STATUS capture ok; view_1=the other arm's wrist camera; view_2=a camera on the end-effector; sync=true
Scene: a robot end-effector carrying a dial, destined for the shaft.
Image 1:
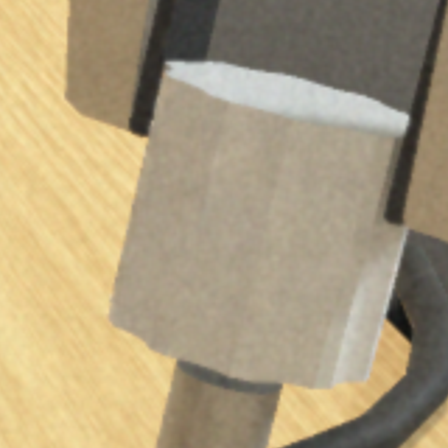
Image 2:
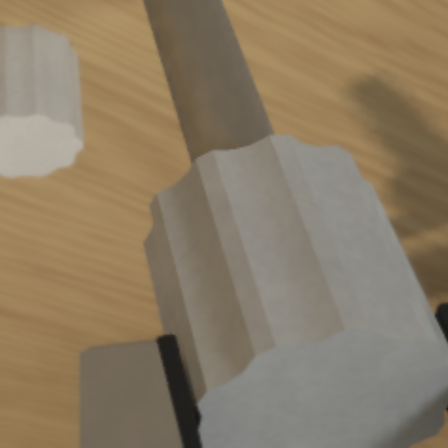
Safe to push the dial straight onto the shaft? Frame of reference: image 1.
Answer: Yes. It's lined up and straight, so slide it straight on.
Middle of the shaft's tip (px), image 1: (229, 373)
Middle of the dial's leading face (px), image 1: (237, 339)
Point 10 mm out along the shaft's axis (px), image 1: (262, 241)
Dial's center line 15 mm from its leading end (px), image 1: (287, 138)
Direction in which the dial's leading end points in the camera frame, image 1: [-0.23, 0.94, 0.24]
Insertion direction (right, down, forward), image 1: [-0.23, 0.94, 0.24]
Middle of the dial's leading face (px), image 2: (257, 219)
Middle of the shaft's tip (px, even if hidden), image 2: (249, 196)
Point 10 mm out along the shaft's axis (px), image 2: (282, 291)
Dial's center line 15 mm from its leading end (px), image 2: (312, 378)
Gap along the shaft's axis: 2.6 mm
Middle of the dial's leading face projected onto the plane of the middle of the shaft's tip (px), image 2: (249, 196)
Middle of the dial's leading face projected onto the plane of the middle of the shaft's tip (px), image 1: (229, 373)
